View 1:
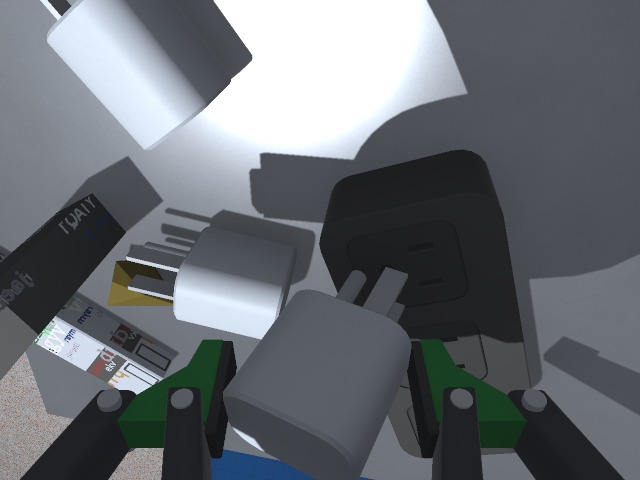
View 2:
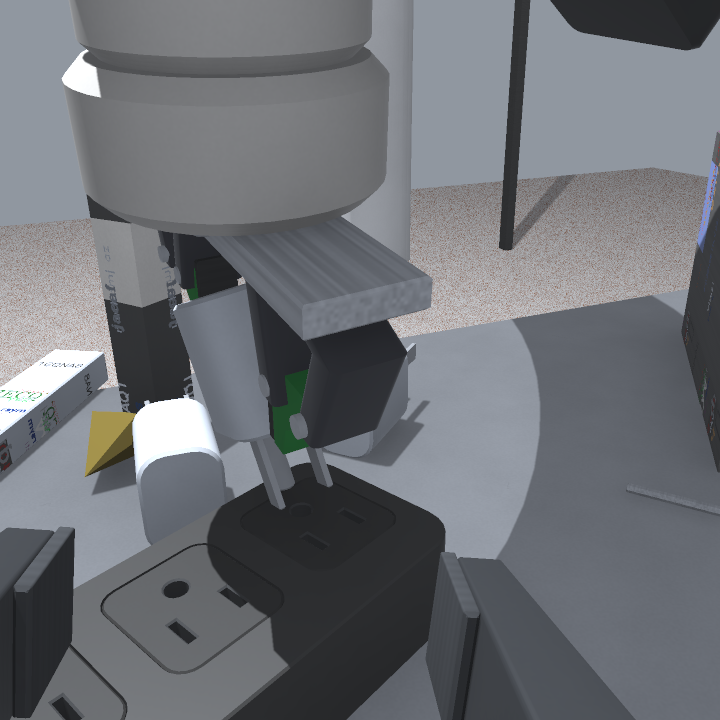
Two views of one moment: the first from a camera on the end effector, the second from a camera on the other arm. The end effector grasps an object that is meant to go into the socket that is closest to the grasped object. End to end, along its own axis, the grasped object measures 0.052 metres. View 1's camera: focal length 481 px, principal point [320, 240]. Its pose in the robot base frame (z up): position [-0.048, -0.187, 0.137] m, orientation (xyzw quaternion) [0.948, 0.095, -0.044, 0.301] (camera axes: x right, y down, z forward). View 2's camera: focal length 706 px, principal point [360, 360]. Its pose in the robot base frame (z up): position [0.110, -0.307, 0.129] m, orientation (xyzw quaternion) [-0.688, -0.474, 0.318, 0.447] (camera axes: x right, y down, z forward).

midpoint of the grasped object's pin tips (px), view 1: [378, 281]
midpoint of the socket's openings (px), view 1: [407, 269]
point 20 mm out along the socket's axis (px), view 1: [408, 318]
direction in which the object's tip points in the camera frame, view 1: [0.46, -0.61, 0.65]
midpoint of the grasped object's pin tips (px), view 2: [294, 491]
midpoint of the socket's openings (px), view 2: [318, 519]
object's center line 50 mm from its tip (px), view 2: [229, 296]
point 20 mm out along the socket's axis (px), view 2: [314, 446]
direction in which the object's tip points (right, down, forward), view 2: [0.29, 0.94, 0.16]
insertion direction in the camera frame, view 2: [0.01, 0.92, 0.40]
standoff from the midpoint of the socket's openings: 4.0 mm
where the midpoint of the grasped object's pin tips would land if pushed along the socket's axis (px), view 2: [295, 505]
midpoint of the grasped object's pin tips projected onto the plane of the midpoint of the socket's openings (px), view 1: [379, 272]
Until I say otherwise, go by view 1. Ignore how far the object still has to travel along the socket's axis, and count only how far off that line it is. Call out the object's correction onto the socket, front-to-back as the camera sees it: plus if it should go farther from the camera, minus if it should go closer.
-1.8 mm
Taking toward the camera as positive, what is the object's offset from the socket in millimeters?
-1.8 mm
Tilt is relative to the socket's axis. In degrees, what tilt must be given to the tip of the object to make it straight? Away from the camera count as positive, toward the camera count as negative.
+6.7°
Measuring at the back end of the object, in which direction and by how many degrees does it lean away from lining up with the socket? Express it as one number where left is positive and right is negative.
+20.2°
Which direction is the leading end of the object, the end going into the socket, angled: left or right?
right
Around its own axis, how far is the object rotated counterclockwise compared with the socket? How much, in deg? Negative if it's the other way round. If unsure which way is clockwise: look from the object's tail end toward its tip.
-18.9
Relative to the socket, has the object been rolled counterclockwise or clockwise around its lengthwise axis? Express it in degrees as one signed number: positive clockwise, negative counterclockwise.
18.9
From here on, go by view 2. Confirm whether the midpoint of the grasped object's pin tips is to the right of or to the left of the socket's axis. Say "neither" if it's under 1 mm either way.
left
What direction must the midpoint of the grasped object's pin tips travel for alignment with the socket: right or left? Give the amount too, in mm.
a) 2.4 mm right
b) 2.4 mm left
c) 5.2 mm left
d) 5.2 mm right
d
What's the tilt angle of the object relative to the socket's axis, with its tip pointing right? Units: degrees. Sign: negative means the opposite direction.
14.8
